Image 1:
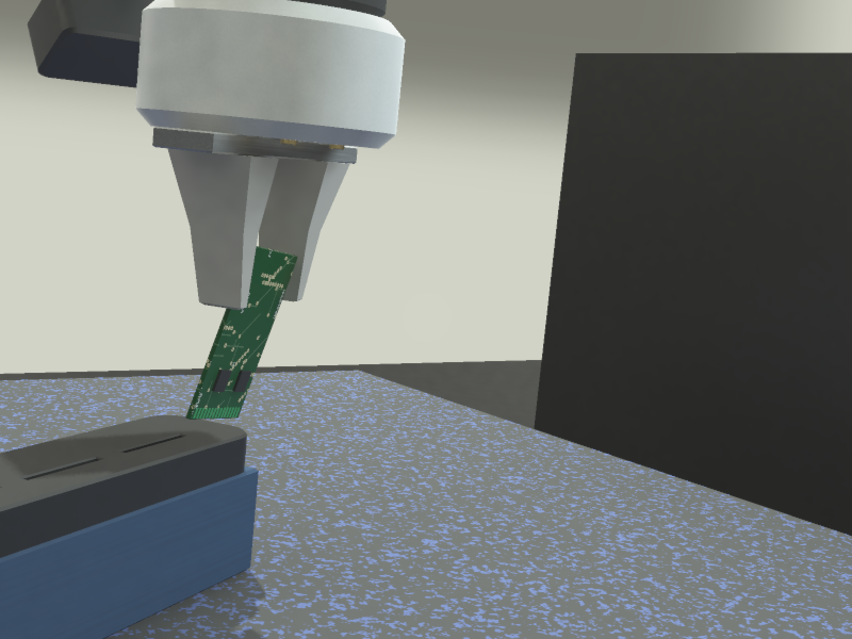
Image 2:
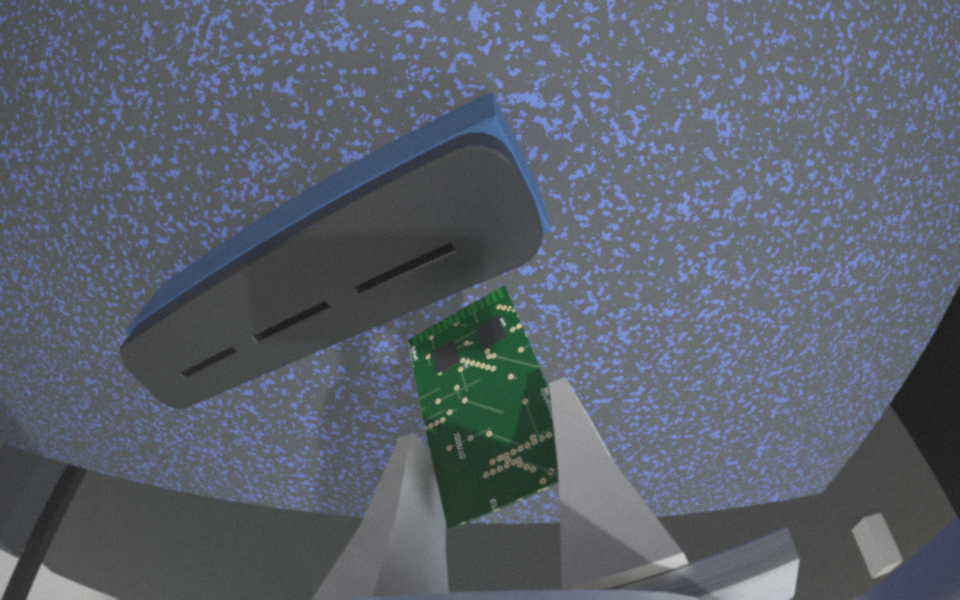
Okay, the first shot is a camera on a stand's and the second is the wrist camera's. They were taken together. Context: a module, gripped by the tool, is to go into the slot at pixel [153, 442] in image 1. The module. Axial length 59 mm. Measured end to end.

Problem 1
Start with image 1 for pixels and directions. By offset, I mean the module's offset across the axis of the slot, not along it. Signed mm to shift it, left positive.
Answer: 18.2 mm

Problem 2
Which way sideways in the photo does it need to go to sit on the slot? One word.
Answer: left

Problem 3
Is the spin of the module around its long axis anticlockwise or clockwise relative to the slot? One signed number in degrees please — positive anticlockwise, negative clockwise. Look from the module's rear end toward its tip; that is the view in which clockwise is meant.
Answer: 2

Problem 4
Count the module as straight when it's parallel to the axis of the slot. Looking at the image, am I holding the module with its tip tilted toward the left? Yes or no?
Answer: Yes

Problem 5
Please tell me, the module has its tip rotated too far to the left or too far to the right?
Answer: Too far to the left.
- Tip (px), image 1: (212, 418)
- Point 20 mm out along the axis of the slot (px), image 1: (158, 382)
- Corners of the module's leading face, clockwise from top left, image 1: (185, 417), (234, 416), (237, 418), (189, 419)
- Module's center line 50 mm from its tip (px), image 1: (266, 275)
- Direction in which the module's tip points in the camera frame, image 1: [-0.36, 0.93, 0.07]
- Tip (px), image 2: (456, 314)
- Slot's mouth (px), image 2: (402, 270)
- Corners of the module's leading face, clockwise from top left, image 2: (407, 339), (504, 284), (506, 287), (410, 341)
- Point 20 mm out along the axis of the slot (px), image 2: (392, 311)
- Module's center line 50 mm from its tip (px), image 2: (503, 468)
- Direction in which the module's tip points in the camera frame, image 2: [-0.24, -0.66, 0.71]
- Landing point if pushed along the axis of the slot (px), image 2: (457, 295)
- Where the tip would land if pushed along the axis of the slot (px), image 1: (210, 445)

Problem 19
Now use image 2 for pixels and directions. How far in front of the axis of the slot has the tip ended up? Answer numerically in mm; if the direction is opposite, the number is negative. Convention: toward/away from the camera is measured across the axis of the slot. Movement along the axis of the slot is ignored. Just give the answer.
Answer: -6.0
